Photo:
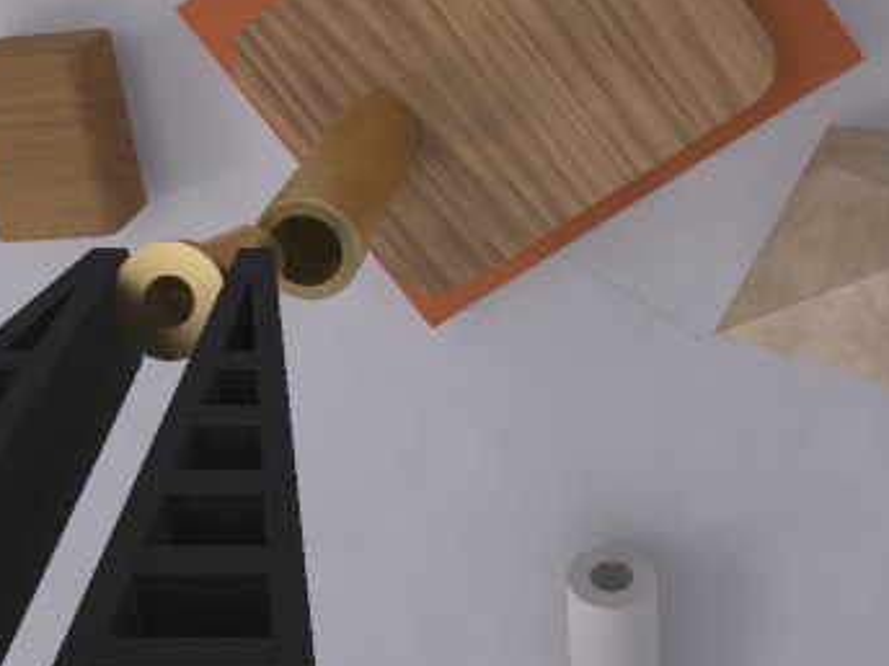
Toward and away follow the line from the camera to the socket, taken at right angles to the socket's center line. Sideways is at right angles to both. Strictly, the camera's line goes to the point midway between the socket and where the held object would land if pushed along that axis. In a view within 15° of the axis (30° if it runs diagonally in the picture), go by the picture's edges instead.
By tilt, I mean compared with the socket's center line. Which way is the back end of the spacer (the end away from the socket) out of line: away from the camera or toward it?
Toward it

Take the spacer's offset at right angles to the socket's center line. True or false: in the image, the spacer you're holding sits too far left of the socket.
True

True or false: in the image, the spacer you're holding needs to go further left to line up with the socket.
False

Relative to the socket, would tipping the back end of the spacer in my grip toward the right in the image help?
Yes

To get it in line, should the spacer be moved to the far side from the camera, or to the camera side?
To the camera side, 3.8 mm.

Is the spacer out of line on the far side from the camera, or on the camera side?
On the far side from the camera, 3.8 mm.

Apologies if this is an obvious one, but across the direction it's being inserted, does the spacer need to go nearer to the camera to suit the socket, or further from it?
nearer
